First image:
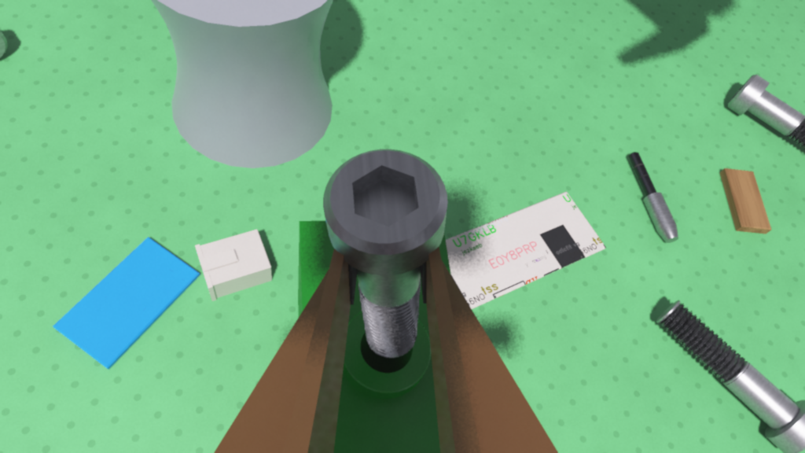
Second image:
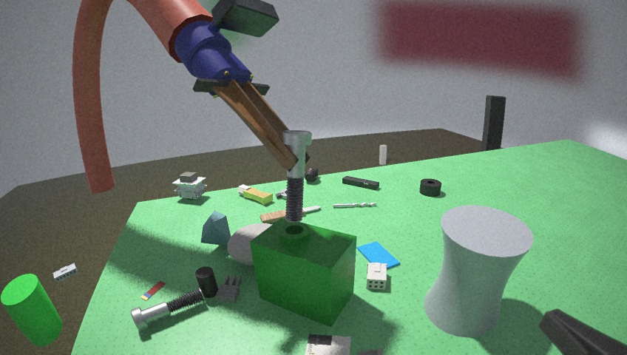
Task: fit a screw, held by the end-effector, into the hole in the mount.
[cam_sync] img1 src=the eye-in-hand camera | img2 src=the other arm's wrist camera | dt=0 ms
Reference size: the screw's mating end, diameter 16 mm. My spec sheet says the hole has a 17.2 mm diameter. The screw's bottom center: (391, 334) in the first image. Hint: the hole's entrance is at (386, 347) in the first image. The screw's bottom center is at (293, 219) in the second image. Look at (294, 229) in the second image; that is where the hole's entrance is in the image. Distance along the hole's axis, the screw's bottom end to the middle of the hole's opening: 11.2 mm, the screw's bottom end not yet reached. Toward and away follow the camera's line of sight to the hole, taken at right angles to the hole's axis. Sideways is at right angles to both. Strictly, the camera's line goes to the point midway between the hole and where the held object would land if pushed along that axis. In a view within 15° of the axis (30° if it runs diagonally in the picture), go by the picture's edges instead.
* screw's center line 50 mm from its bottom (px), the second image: (295, 165)
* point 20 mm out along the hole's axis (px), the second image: (292, 210)

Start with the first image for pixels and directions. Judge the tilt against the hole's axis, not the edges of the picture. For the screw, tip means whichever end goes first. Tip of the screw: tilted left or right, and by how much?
Right by 8°

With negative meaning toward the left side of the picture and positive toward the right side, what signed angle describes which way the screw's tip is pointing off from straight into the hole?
+8°
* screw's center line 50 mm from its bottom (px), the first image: (388, 263)

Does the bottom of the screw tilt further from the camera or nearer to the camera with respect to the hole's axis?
further

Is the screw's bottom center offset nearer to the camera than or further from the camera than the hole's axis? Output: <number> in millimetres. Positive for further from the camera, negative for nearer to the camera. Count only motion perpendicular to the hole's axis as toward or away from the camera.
0.5

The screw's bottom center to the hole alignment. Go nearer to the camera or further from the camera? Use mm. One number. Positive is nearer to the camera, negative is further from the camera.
0.5
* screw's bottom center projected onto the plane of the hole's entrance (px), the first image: (387, 345)
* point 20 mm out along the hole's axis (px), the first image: (395, 325)
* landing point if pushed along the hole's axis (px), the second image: (294, 229)
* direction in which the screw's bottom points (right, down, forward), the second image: [-0.05, 0.97, 0.23]

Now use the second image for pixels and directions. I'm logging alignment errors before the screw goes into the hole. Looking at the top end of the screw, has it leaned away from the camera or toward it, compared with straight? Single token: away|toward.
away

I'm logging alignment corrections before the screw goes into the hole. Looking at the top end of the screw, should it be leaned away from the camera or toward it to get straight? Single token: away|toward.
toward

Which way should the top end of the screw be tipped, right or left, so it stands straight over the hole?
It should be tipped left.

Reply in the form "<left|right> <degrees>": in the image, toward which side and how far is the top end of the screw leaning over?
right 6
